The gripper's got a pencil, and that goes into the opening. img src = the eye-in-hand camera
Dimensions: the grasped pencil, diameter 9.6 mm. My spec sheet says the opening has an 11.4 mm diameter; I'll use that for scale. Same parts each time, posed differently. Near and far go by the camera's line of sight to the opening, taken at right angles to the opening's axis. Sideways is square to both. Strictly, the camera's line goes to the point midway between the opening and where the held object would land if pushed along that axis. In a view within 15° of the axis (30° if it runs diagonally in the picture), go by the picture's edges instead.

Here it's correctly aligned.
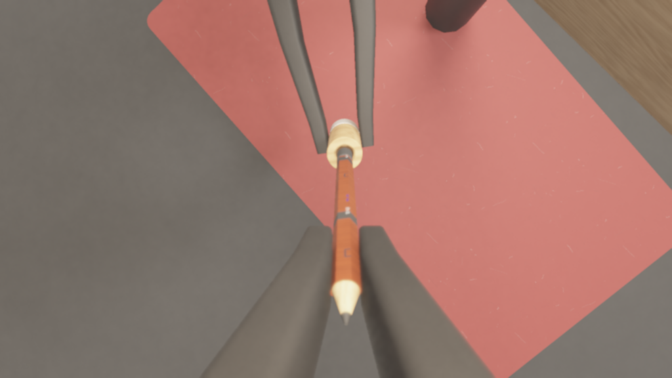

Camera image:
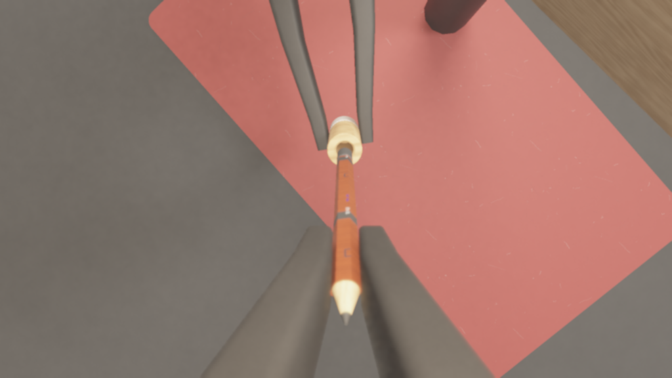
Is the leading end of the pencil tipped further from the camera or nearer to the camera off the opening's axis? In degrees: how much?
0.0°
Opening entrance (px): [344, 150]
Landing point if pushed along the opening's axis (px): [344, 151]
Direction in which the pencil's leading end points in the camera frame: [0.02, -0.43, 0.90]

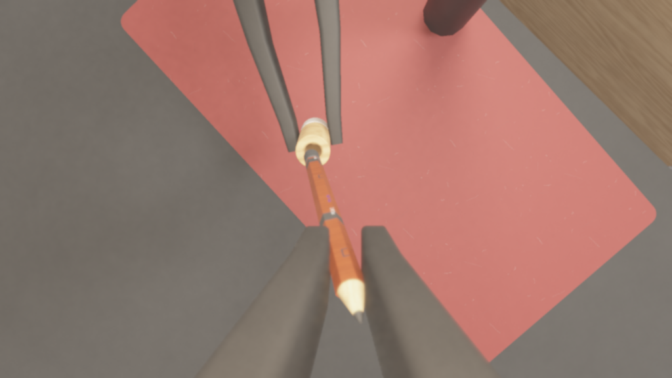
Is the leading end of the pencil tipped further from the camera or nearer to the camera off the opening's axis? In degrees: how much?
1.6° further
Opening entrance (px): [312, 151]
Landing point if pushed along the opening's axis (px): [311, 151]
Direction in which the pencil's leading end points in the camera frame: [-0.17, -0.42, 0.89]

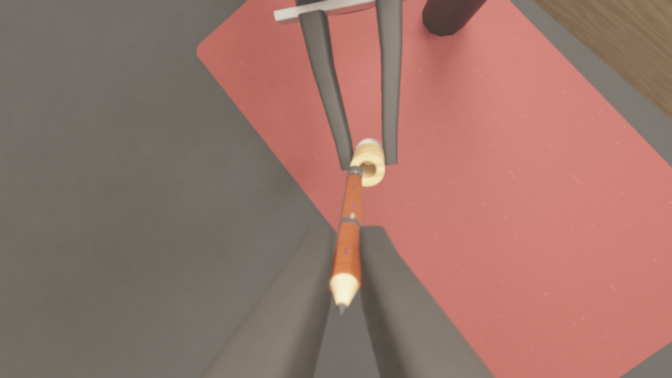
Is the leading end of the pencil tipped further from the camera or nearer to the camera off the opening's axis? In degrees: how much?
1.5° further
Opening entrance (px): [367, 170]
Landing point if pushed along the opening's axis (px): [355, 171]
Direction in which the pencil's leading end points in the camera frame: [0.08, -0.32, 0.94]

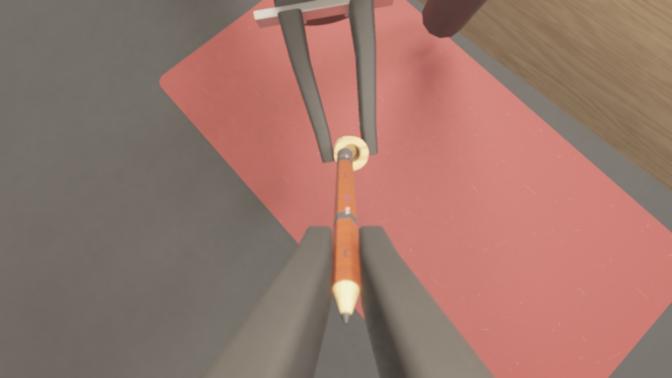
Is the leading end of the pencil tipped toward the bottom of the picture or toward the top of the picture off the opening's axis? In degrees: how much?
16.1° up
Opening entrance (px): [351, 154]
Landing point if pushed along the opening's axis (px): [344, 154]
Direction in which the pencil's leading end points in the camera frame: [0.02, -0.43, 0.90]

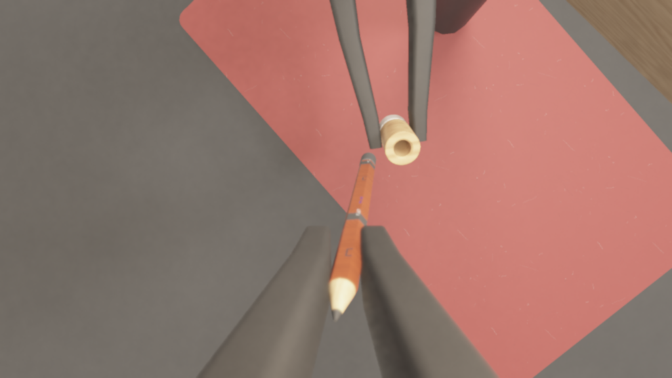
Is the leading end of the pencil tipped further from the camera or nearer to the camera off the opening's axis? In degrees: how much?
4.1° further
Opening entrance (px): [402, 148]
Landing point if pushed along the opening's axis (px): [368, 156]
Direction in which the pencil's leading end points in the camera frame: [0.15, -0.40, 0.90]

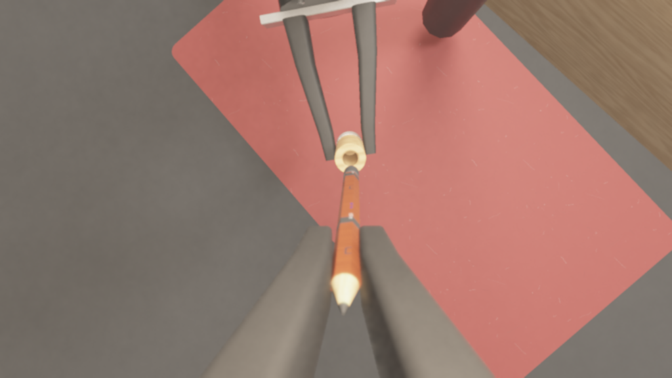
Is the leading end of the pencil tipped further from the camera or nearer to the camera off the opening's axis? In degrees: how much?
1.4° further
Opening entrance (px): [350, 158]
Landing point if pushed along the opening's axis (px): [350, 160]
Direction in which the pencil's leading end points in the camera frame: [0.06, -0.32, 0.94]

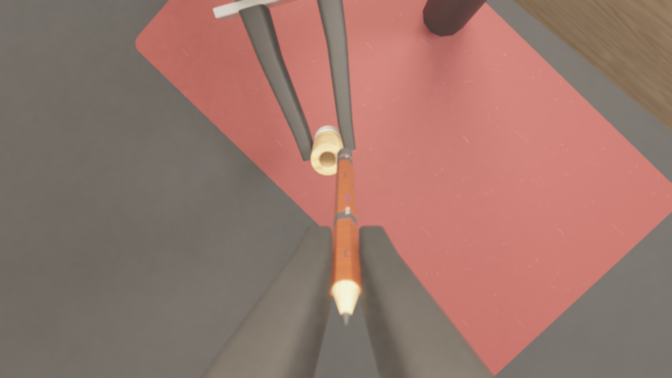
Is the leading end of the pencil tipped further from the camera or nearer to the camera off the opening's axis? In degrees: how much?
0.0°
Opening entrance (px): [327, 160]
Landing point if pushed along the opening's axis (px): [344, 148]
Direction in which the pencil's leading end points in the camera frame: [0.02, -0.43, 0.90]
